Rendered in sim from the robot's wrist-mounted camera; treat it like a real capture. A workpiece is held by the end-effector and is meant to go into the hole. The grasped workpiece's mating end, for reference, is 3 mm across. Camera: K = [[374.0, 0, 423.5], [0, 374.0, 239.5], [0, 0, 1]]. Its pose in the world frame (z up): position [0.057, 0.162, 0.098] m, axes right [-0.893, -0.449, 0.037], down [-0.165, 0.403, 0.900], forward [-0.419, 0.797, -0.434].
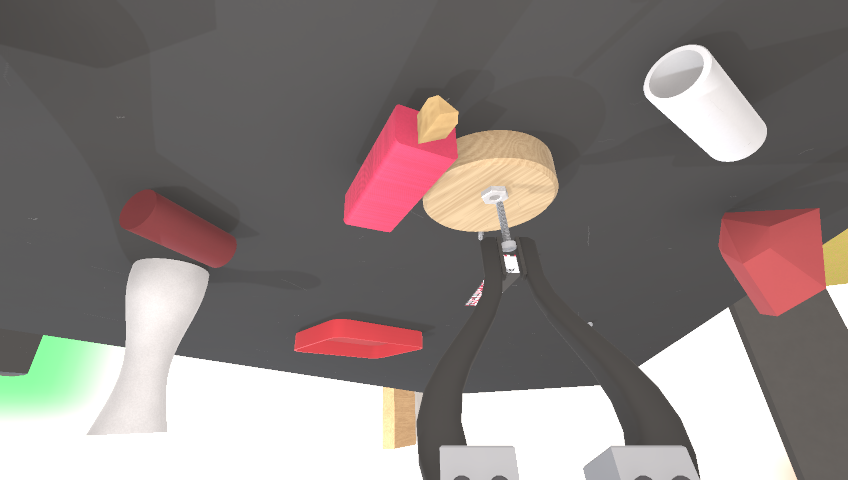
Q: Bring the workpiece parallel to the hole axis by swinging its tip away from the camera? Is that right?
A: yes
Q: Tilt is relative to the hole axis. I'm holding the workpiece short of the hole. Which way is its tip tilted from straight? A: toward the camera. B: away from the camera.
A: A
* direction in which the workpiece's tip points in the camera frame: [-0.11, -0.92, 0.37]
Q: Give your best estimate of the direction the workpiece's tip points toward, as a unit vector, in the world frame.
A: [0.10, -0.03, -0.99]
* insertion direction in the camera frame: [-0.04, -0.90, 0.43]
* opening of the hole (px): (495, 198)
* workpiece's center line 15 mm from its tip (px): (506, 238)
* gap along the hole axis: 6 mm
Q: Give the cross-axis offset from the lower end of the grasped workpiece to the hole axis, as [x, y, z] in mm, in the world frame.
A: [-2.5, 4.9, 0.0]
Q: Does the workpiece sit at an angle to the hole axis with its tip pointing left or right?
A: left
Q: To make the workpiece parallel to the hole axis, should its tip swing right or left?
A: right
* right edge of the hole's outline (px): (500, 197)
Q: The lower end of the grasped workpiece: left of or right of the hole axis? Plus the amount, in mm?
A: right, 1 mm
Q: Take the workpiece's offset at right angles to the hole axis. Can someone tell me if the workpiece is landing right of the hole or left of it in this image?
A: It's landing right of it.
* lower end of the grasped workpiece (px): (499, 202)
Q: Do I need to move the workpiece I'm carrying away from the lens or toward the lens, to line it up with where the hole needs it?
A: I need to move it away from the lens.
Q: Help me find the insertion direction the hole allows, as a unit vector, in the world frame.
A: [0.00, 0.00, -1.00]
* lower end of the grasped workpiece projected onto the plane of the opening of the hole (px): (497, 190)
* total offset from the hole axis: 6 mm
